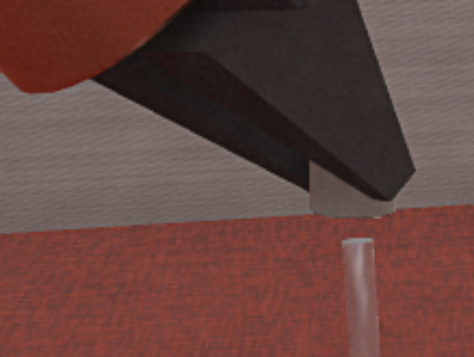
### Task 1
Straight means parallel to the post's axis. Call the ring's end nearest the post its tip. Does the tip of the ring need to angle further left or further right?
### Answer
Further right
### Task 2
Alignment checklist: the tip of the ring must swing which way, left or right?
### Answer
right
